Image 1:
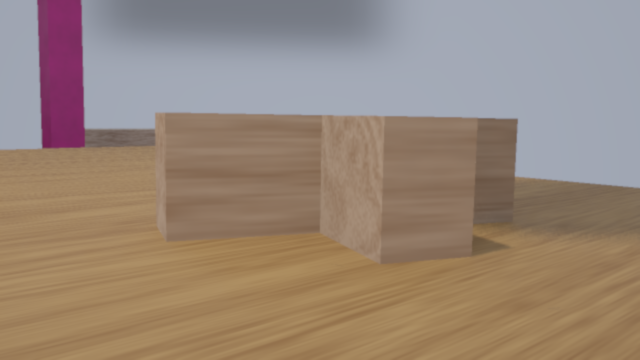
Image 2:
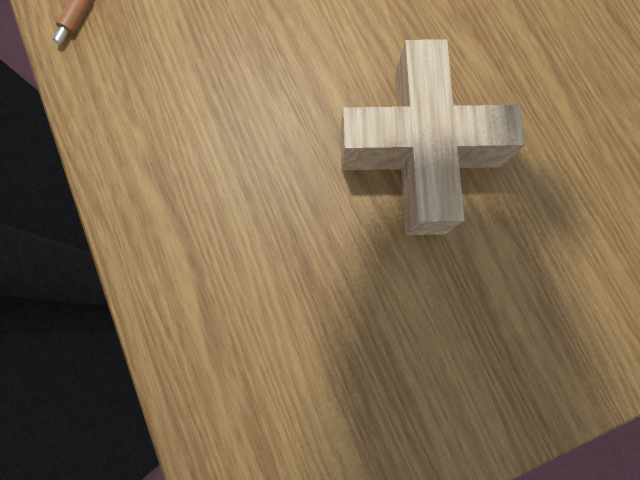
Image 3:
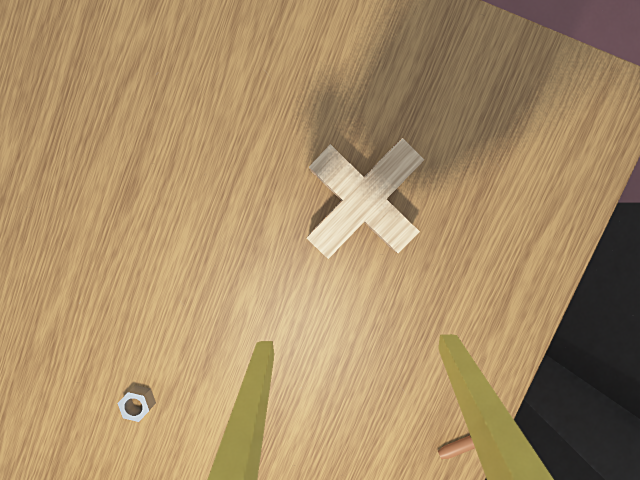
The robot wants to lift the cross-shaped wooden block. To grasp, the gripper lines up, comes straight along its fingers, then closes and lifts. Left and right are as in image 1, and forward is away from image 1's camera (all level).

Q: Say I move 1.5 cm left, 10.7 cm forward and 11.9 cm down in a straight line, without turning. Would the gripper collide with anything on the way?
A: No.
